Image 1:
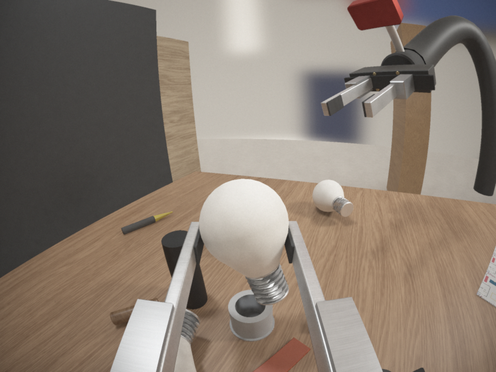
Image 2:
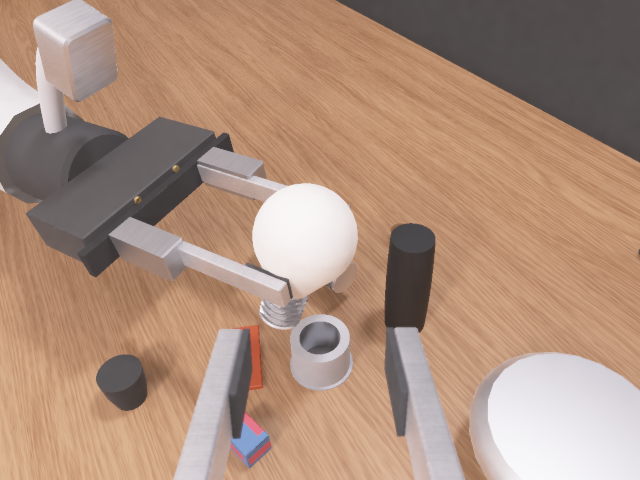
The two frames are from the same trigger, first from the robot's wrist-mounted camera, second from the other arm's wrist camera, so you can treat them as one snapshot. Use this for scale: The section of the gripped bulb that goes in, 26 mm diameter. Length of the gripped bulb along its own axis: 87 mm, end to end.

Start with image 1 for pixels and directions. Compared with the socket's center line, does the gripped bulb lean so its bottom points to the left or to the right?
right
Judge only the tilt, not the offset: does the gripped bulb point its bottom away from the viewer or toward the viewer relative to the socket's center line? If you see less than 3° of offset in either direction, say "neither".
toward
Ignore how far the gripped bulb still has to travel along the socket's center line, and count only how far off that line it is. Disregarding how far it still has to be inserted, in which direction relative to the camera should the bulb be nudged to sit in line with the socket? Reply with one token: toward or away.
away
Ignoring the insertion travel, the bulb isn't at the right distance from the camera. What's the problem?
It's too close to the camera.
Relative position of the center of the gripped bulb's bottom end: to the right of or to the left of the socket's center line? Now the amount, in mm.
18.0 mm right
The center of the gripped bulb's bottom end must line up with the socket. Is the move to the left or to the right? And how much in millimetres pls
18.0 mm left
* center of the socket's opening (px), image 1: (250,305)
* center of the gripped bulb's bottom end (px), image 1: (272,294)
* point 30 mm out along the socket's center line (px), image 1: (247,282)
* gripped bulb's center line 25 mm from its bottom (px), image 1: (261,267)
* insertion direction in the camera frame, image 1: [0.07, 0.93, 0.35]
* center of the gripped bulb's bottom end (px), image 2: (279,315)
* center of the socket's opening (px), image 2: (319,337)
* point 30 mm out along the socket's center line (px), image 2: (317,306)
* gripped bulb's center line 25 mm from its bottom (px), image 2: (289,283)
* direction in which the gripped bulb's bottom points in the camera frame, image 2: [-0.28, 0.79, 0.54]
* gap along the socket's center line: 31.0 mm
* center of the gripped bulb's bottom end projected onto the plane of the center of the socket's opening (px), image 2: (284,346)
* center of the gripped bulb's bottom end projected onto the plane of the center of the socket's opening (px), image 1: (272,318)
